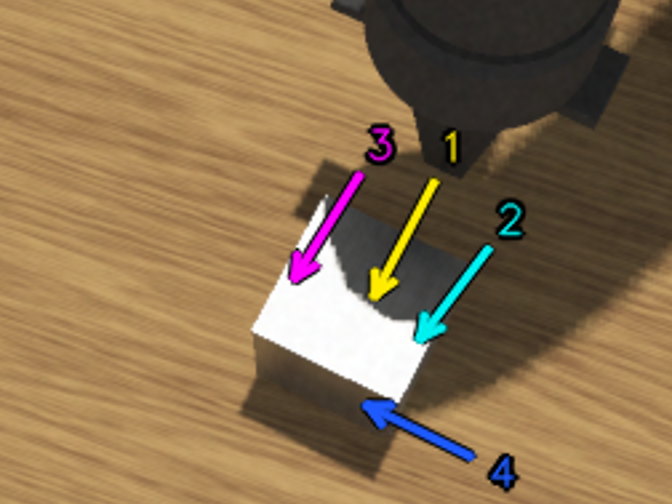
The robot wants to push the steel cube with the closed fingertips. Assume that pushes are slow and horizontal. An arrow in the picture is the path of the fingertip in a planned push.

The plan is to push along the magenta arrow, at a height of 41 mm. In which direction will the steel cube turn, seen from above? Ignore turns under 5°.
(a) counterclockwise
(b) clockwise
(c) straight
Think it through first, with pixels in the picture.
The push goes from [359, 175] to [295, 278].
In the picture, it goes mostly down.
The center of mass is at [357, 321]. Projected to the push's height, it's at [359, 308].
The push's line passes left of the center of mass.
Pushing down, left of the center of mass, turns it counterclockwise.
Answer: a
